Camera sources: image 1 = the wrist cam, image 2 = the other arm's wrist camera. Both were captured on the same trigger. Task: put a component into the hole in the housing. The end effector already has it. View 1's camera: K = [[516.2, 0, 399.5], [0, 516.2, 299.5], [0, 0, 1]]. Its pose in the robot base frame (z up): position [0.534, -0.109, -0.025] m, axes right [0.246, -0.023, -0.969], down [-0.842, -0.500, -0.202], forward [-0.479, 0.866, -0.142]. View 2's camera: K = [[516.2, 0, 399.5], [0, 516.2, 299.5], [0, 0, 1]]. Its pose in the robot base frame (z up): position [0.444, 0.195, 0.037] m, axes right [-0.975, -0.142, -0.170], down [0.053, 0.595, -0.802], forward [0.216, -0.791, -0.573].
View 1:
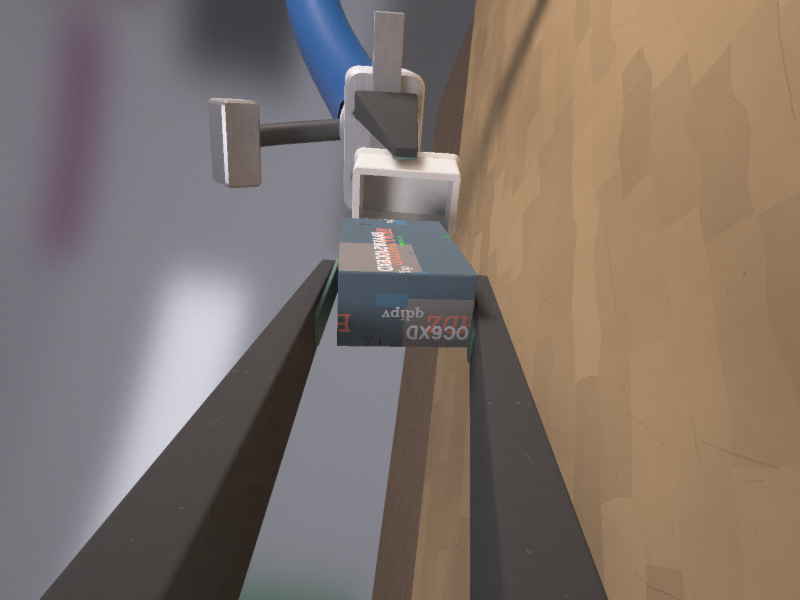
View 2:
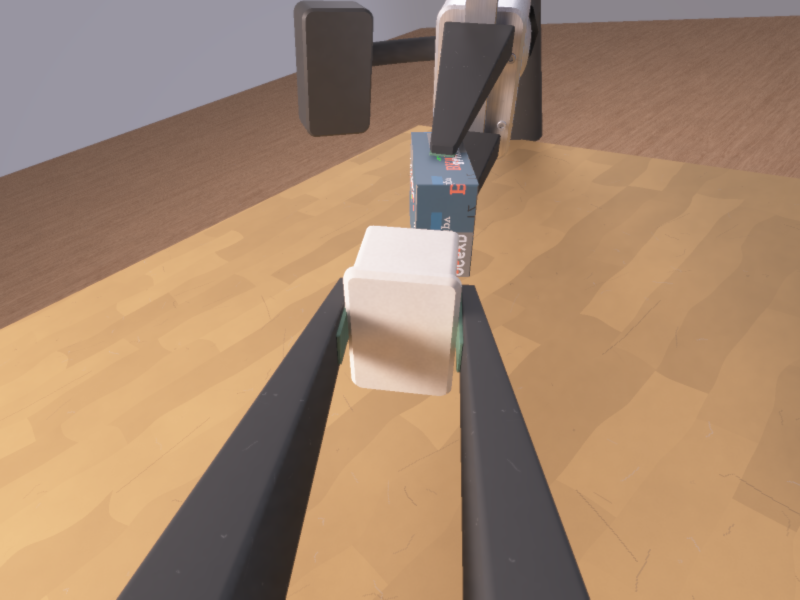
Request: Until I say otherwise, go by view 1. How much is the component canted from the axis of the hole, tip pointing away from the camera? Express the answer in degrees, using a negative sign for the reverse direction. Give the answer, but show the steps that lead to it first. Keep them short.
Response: Tip at (389, 246)
50 mm back along its center line: (404, 301)
If it were straight, that would be at (380, 326)
The difference has a component of 24.6 px towards the camera
At about 3.43 px/mm, that's 24.6 / 3.43 = 7.2 mm
Its back end leans asin(7.2 / 50) = 8° that way, so its tip points away from the camera
Answer: 8
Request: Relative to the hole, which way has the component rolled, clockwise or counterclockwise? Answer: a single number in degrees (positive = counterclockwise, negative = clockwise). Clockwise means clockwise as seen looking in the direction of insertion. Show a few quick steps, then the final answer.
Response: Across its tip, its midline runs from (340, 245) to (436, 248)
Matched to the hole, that would run from (340, 245) to (436, 248)
So it's rolled about 0°
Answer: 0
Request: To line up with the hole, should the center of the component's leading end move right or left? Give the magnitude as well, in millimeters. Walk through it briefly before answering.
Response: Tip at (389, 246), hole at (404, 204)
Gap along the axis ≈ 21.9 mm
Pushed straight in, it lands at (391, 223)
Its miss has a component of 12.0 px left
Scale that way ≈ 2.7 px/mm
Offset = 12.0 / 2.7 = 4.4 mm
Answer: Right, 4.4 mm
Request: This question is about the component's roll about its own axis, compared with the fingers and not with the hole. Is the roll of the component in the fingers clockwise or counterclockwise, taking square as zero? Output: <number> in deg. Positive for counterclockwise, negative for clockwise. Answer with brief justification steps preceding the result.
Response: Across its tip, its midline runs from (340, 245) to (436, 248)
Square in the fingers, that would run from (340, 244) to (436, 249)
So it's rolled about 1° counterclockwise
Answer: 1
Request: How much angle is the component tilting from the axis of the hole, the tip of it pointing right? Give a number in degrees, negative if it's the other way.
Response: -6
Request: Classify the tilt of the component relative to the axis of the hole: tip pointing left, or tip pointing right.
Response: Left
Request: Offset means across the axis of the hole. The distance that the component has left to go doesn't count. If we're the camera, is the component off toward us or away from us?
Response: away from us
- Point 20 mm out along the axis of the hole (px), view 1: (404, 224)
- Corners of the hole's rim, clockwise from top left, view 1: (360, 174), (453, 180), (447, 232), (358, 226)
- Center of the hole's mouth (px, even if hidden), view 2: (411, 284)
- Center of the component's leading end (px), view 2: (444, 233)
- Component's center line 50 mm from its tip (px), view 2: (434, 177)
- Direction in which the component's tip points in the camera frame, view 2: [0.01, 0.55, -0.83]
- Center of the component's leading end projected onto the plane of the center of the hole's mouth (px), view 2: (439, 274)
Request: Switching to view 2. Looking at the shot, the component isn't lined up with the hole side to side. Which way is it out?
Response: Right
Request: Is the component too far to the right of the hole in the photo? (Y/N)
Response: Y
